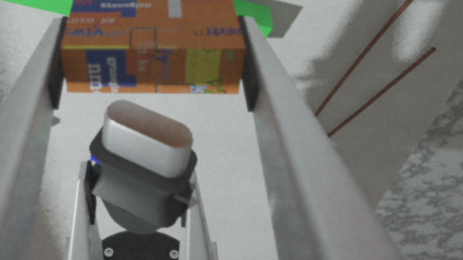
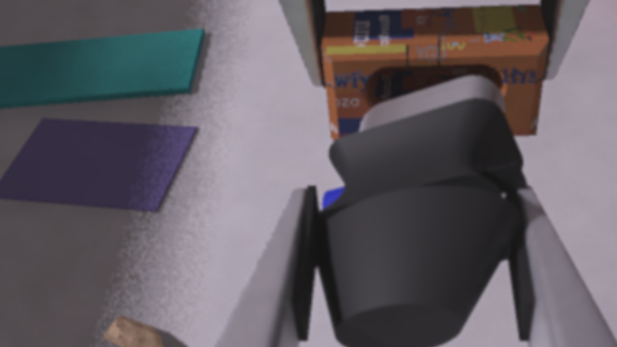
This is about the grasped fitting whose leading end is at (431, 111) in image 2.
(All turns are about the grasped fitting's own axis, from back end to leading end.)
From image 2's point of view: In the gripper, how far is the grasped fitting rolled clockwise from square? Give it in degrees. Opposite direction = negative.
-23

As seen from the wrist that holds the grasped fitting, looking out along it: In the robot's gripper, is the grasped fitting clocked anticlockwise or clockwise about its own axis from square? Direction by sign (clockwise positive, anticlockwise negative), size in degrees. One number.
-23

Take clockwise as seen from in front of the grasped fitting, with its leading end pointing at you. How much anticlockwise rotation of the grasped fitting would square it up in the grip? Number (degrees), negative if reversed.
+23

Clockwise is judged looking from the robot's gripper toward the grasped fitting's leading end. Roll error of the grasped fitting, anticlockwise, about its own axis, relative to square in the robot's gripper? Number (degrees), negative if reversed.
+23

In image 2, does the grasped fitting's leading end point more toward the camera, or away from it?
Away

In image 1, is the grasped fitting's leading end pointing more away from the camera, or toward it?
Toward
